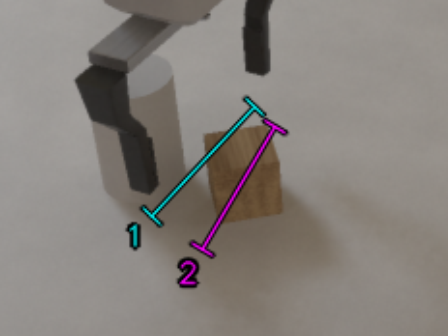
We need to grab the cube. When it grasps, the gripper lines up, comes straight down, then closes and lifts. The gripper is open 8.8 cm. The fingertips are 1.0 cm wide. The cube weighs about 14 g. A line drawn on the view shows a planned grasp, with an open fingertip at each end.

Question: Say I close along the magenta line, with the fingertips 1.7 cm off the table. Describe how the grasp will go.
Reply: It's held firmly, and lifts cleanly.
